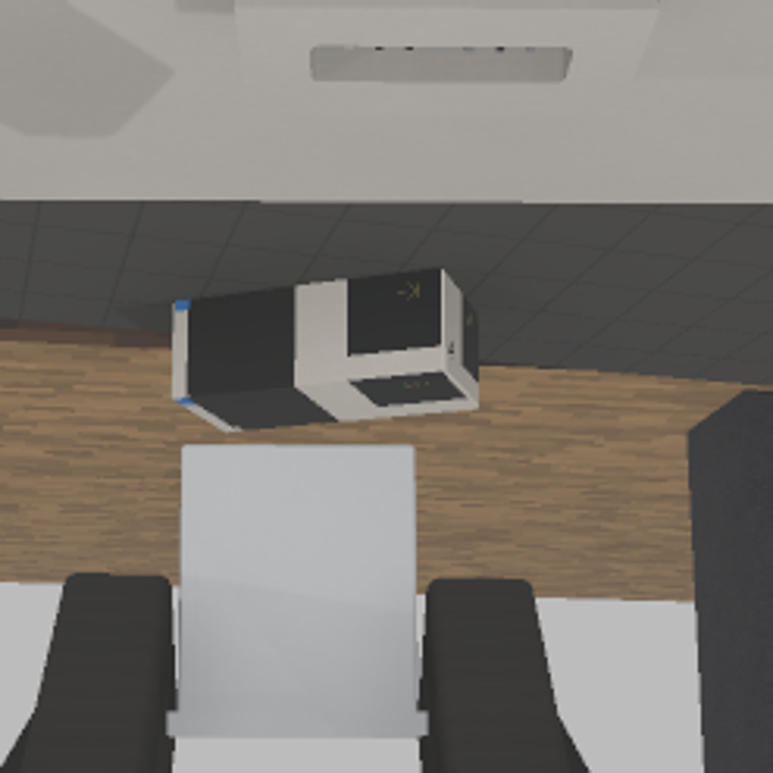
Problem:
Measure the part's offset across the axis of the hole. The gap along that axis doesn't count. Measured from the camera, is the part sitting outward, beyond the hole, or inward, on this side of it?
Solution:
Outward
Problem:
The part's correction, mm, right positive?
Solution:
12.1 mm
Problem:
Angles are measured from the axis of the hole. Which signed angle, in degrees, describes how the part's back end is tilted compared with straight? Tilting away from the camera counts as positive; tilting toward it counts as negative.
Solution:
+3.5°
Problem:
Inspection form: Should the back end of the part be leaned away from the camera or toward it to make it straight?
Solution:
The back end should be leaned 3.5° toward the camera.
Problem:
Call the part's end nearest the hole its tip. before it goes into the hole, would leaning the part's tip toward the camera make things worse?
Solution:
yes
